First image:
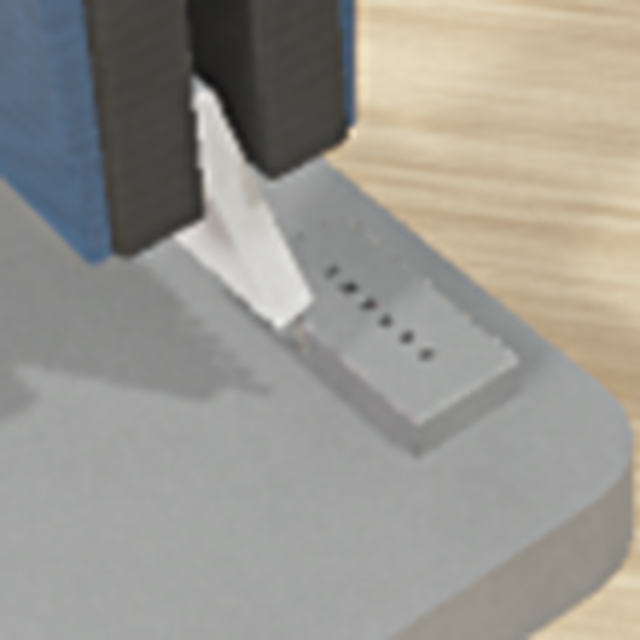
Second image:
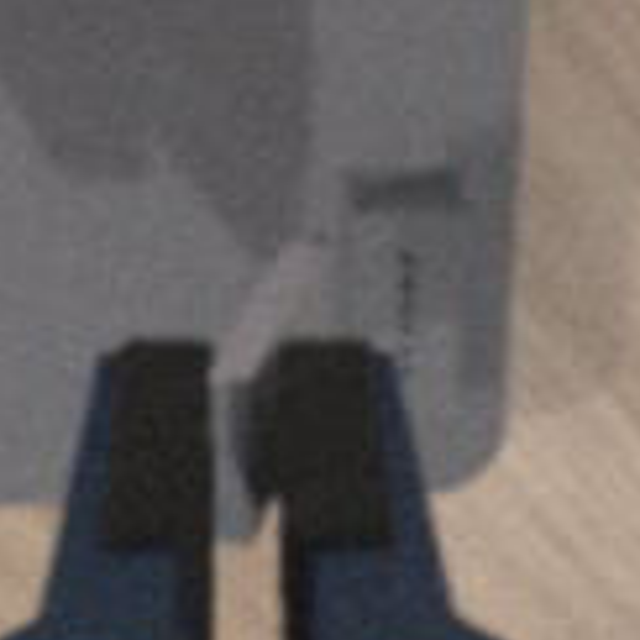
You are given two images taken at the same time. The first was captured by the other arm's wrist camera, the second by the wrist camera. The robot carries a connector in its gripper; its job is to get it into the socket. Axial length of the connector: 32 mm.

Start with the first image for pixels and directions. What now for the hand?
Swing the connector's rear end 14.4° right and 6.0° farther from the camera, pivoting on its leading end. Move the connector 9 mm right and 1 mm farther from the camera. Then push it straight in.
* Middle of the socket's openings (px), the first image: [377, 311]
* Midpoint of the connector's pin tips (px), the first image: [261, 311]
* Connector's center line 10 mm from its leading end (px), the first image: [223, 235]
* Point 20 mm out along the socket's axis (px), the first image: [365, 127]
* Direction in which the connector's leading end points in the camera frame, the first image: [0.28, 0.72, 0.64]
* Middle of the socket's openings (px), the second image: [406, 317]
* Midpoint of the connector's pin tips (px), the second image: [320, 294]
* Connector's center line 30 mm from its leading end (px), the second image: [236, 451]
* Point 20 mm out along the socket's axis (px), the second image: [423, 430]
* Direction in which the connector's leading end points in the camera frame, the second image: [0.25, -0.46, 0.85]
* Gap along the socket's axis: 2 mm
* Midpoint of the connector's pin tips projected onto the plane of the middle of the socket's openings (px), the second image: [319, 282]
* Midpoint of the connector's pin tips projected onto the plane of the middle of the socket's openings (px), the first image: [263, 333]
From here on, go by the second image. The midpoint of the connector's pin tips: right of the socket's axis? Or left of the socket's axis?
Left
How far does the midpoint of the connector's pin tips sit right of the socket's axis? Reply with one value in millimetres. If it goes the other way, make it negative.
-8
